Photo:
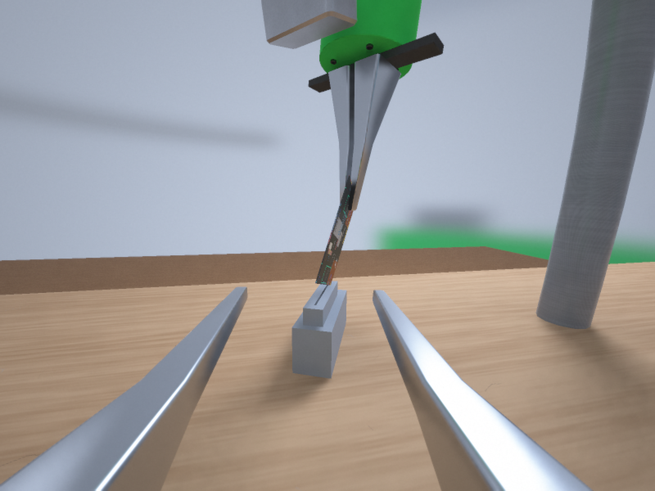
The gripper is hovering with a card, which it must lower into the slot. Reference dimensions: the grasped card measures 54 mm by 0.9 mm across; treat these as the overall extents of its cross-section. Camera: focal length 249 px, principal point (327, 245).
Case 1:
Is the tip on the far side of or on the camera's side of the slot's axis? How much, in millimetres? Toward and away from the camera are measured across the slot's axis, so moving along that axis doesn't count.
Hard to tell from this view: somewhere between 10.0 mm to the camera's side and 1.0 mm to the far side. I'd look again from closer, or from another side.
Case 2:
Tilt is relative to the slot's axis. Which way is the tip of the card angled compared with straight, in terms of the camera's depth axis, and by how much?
Toward the camera, 16°
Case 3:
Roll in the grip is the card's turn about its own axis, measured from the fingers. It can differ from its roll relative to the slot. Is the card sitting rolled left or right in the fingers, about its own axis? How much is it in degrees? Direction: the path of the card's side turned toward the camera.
Right, 28 degrees
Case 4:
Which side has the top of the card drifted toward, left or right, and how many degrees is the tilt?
Right, 17°
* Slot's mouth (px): (322, 292)
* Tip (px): (323, 284)
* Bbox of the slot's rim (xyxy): [314, 283, 329, 304]
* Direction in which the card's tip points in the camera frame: [-0.30, 0.95, -0.11]
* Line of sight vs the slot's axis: 69 degrees
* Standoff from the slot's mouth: 9.5 mm
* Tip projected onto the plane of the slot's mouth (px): (323, 295)
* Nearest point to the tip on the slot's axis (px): (322, 282)
